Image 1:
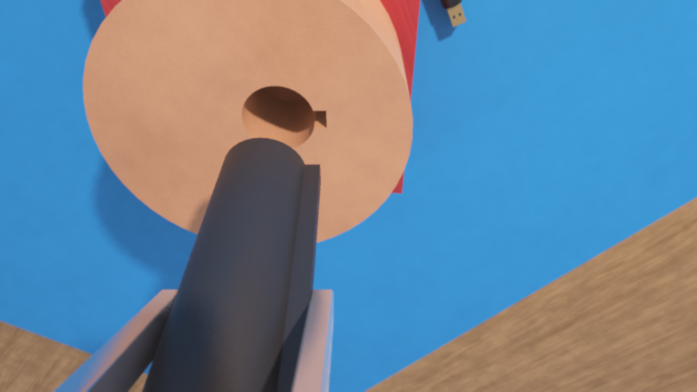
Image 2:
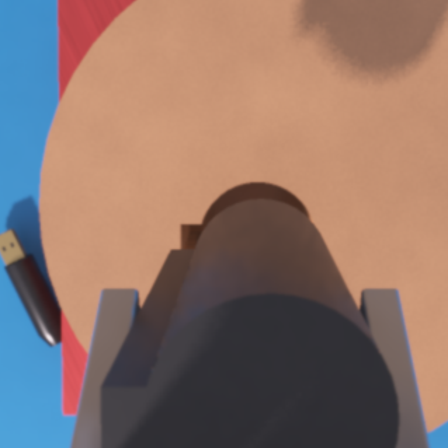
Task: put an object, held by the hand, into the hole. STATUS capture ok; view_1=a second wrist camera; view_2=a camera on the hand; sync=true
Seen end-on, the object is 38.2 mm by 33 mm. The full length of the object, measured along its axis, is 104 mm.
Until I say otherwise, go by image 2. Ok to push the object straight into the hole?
Yes. It's lined up and straight, so slide it straight in.
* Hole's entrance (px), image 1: (278, 119)
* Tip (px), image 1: (265, 173)
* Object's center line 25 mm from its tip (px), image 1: (255, 215)
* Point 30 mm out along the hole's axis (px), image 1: (269, 156)
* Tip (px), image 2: (261, 266)
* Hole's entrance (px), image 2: (257, 239)
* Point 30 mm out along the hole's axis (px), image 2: (259, 258)
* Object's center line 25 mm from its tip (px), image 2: (262, 288)
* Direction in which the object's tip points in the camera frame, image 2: [0.00, -0.07, 1.00]
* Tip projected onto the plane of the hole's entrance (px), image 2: (257, 239)
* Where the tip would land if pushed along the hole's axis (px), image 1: (278, 119)
